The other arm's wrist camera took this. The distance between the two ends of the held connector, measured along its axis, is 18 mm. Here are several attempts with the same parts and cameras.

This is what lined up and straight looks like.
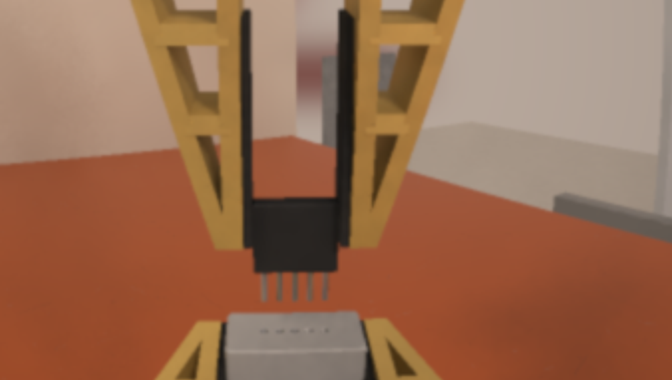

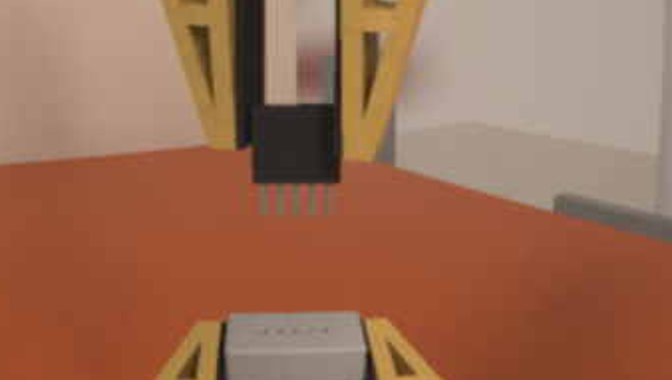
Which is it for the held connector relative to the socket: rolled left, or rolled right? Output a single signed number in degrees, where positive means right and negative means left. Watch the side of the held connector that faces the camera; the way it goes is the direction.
0
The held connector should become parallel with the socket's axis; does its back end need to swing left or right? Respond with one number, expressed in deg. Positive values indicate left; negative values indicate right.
0
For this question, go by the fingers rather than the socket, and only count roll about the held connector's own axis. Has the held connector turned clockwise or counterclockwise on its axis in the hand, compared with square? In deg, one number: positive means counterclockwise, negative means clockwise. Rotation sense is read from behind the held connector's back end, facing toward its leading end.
+18
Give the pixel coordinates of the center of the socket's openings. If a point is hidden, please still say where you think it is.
(294, 330)
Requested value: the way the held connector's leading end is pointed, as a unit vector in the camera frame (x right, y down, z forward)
[0.00, 0.99, 0.14]

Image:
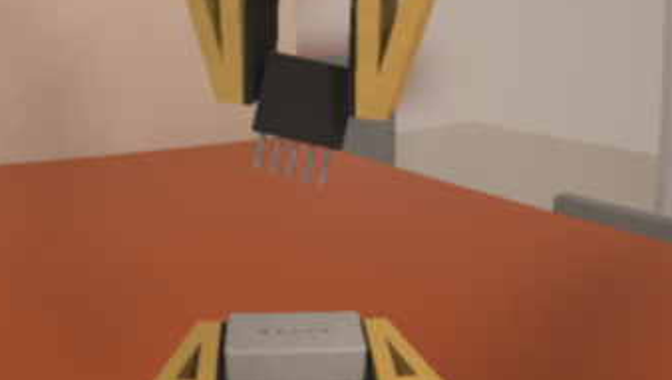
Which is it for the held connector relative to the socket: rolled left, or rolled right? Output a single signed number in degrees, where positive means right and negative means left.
-7
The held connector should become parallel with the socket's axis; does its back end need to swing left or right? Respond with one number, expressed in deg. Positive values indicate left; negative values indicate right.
+12
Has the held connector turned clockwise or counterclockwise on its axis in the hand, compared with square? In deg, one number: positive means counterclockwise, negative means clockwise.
+14
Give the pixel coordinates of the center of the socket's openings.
(294, 330)
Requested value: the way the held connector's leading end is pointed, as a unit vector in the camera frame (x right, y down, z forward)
[-0.21, 0.98, 0.06]

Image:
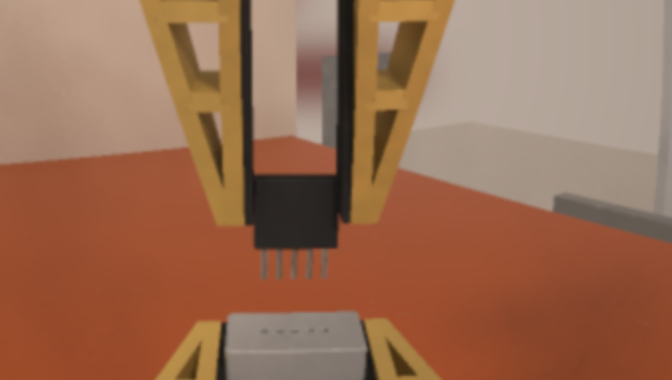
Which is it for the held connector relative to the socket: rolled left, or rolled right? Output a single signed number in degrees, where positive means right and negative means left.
+3
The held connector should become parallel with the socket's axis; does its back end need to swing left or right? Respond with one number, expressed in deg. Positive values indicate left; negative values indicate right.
+1
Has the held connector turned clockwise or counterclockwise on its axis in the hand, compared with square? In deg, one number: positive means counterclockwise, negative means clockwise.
+3
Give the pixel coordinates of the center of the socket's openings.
(294, 330)
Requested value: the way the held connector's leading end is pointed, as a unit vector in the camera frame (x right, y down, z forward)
[-0.02, 0.99, 0.10]

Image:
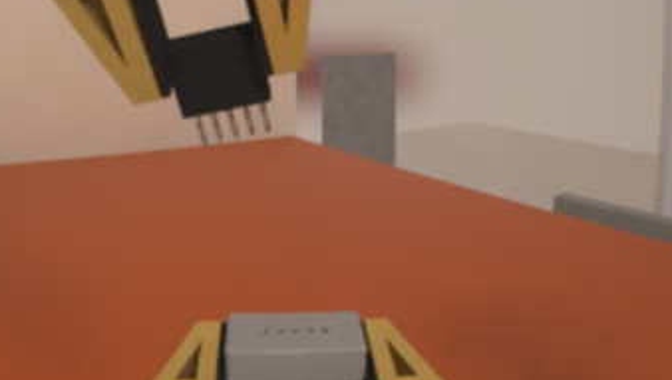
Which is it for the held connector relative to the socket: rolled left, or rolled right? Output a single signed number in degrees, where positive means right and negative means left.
0
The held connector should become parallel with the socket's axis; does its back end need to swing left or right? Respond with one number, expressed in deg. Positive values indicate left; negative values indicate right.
-12
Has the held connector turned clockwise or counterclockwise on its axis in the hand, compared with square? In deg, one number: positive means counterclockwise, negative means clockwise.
0
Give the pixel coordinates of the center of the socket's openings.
(294, 330)
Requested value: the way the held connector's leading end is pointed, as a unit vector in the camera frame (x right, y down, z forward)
[0.21, 0.88, 0.43]

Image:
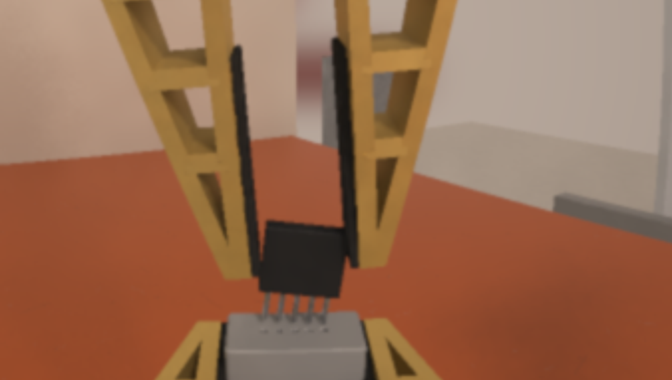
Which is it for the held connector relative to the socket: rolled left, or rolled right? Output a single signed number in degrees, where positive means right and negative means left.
-1
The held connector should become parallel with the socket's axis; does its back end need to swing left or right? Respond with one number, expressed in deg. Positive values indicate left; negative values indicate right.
+7
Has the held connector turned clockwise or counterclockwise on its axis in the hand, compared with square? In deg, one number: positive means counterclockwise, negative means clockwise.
-1
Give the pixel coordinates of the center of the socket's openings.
(294, 330)
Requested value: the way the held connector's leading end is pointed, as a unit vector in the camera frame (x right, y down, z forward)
[-0.12, 0.98, 0.15]

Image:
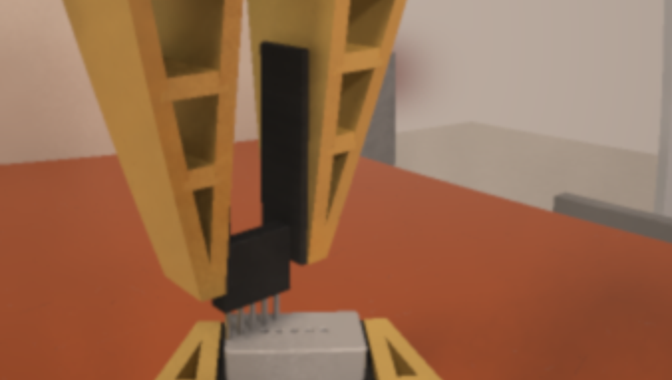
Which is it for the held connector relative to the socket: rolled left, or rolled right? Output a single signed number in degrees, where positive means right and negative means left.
+38
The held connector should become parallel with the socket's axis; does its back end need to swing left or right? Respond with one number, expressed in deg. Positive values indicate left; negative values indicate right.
-1
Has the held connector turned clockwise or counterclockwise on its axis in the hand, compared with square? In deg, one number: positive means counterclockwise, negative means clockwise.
0
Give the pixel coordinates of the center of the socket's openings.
(294, 330)
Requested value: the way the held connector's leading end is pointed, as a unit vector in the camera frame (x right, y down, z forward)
[0.01, 0.99, 0.14]

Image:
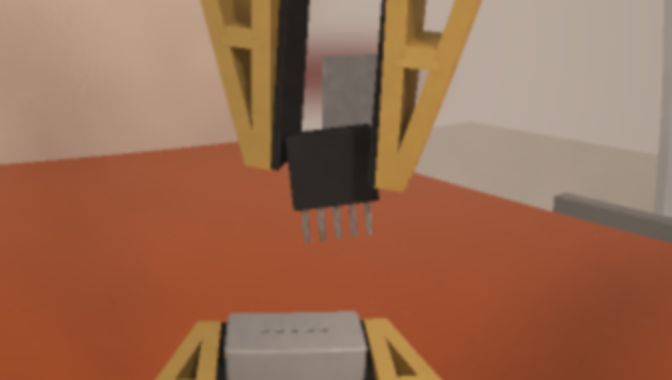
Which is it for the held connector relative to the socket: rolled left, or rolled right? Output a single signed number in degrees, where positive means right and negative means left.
+1
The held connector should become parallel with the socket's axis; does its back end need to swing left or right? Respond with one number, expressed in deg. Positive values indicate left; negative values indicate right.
-6
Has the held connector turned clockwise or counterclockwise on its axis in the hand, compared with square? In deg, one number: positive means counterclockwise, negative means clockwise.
+22
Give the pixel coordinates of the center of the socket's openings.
(294, 330)
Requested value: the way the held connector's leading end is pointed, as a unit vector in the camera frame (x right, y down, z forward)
[0.11, 0.99, 0.07]
